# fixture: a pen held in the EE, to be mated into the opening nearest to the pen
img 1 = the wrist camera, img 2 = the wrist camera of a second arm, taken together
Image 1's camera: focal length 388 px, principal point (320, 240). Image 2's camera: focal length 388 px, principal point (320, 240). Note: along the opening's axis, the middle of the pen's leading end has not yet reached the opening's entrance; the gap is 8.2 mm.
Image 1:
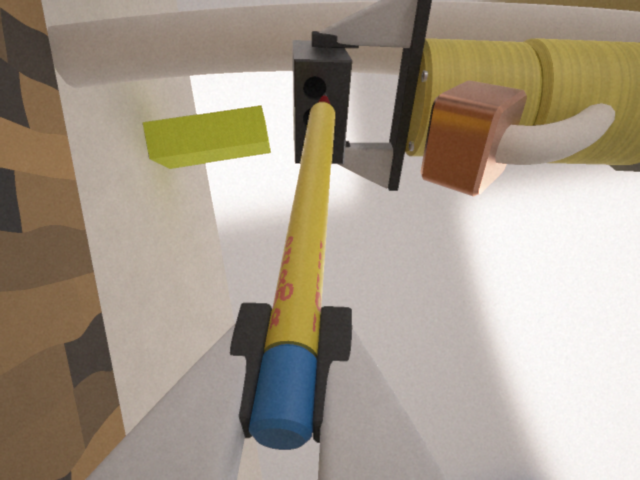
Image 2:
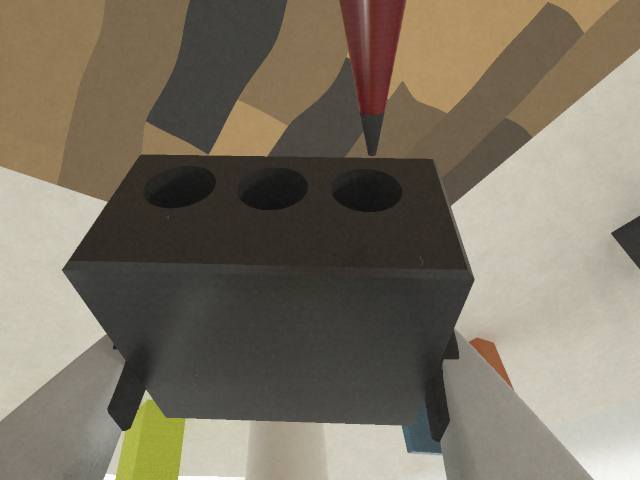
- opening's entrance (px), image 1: (314, 88)
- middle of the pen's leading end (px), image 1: (325, 94)
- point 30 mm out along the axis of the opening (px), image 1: (319, 110)
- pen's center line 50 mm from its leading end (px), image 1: (317, 149)
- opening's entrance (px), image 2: (366, 189)
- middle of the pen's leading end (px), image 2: (372, 154)
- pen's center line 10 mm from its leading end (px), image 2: (372, 67)
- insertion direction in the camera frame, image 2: [0.00, 0.72, 0.70]
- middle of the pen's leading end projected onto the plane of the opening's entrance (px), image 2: (366, 206)
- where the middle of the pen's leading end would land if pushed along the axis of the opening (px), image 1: (323, 88)

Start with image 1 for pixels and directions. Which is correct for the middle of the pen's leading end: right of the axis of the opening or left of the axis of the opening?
right

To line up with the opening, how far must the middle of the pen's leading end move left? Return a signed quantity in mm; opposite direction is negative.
3.8

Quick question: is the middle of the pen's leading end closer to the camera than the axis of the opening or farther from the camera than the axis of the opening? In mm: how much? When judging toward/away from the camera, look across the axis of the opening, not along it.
farther, 1.3 mm

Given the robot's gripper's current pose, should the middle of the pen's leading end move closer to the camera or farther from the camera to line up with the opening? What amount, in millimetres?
closer, 1.3 mm

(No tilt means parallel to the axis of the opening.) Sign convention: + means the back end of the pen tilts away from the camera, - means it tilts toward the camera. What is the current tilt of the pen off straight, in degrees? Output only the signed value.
+2

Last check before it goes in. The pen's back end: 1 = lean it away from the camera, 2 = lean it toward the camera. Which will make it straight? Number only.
2

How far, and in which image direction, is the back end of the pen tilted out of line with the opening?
8° to the left

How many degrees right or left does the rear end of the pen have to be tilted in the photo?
8° right.

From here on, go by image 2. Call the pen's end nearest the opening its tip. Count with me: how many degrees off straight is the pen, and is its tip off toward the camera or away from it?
7 degrees, toward the camera.

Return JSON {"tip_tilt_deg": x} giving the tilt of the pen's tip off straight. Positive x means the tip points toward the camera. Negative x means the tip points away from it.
{"tip_tilt_deg": 7}

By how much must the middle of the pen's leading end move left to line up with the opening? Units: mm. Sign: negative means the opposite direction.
0.3
